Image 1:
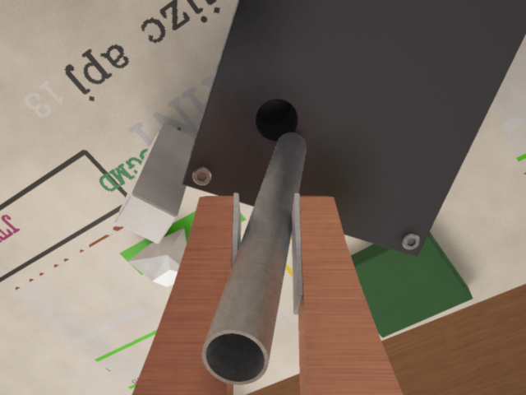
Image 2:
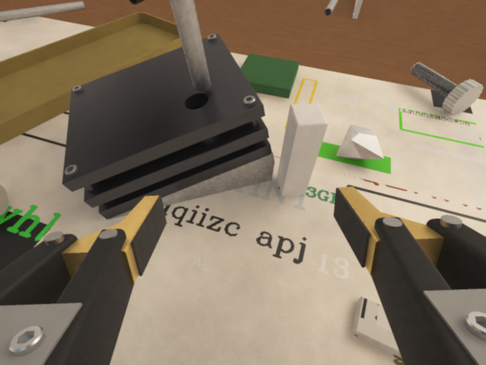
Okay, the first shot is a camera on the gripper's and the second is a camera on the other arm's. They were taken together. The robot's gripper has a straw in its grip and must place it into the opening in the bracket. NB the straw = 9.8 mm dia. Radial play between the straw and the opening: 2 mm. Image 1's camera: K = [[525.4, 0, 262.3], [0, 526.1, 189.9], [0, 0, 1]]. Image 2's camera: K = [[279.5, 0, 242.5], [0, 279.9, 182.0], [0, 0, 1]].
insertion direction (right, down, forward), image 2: [0.20, 0.57, 0.80]
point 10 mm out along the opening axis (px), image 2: (190, 85)
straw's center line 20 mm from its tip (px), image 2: (194, 53)
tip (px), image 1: (291, 147)
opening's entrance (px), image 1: (276, 120)
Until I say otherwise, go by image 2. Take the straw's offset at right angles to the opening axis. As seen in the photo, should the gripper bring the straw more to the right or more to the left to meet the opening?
It should bring it more to the left.
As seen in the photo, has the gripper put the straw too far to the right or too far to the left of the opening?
It has put it too far to the right.
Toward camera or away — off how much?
7.0 mm away from the camera.
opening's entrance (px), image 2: (196, 101)
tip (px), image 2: (202, 85)
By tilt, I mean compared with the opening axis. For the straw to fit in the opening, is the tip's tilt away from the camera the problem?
Yes
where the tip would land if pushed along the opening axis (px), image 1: (290, 144)
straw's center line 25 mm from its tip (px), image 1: (284, 173)
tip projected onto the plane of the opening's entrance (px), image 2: (204, 90)
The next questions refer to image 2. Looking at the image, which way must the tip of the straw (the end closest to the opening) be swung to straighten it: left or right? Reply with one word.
right
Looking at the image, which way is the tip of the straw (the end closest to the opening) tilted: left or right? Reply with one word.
left
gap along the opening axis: 3.3 mm
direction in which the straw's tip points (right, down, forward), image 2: [0.06, 0.49, 0.87]
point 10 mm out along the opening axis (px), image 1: (279, 127)
